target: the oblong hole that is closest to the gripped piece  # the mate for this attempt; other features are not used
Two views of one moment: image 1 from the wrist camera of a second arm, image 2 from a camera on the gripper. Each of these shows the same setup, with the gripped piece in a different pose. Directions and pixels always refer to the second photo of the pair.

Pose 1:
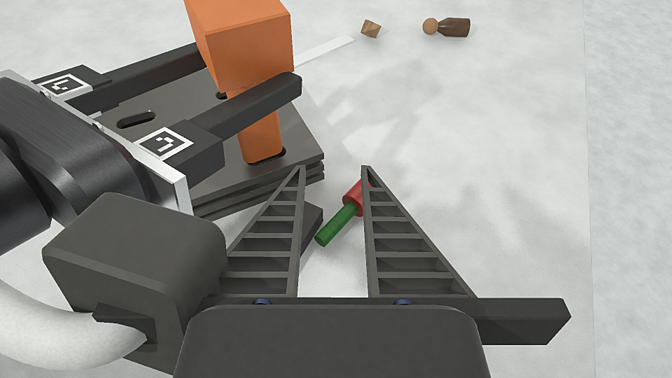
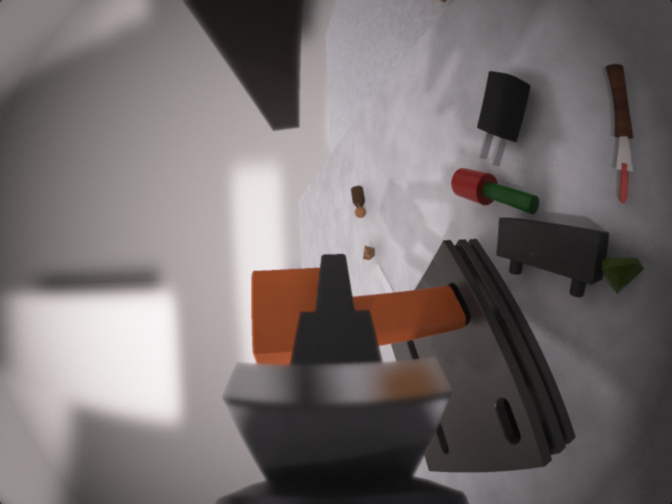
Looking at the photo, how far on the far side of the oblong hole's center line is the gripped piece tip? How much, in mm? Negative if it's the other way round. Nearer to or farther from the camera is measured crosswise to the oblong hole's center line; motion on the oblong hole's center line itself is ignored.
-3.1

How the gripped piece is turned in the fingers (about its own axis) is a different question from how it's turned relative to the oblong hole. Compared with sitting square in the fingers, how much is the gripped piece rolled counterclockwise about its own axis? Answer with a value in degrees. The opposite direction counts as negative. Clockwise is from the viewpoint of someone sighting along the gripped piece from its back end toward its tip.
-28.9

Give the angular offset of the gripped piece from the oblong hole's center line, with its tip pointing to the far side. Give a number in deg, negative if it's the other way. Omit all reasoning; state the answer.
1.3

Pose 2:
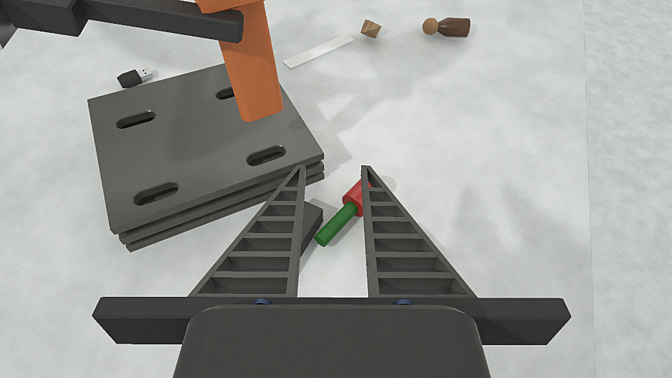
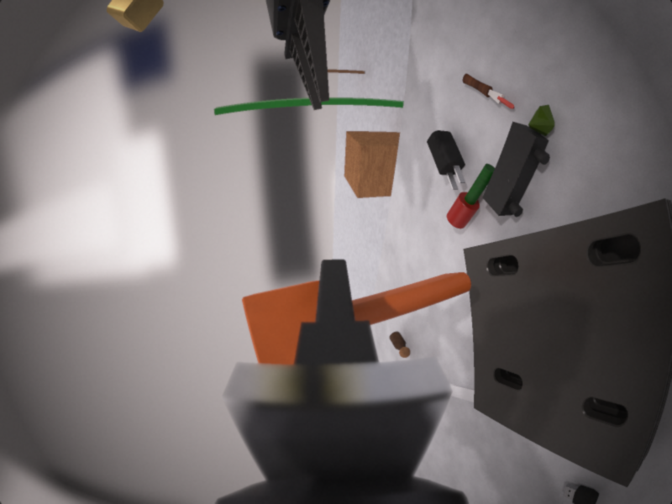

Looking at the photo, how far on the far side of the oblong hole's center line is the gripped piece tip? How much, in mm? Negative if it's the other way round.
4.6

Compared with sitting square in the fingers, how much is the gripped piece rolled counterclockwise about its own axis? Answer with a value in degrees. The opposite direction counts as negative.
24.8

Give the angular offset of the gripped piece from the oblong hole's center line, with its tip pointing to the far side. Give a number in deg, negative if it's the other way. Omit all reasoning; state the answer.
1.3
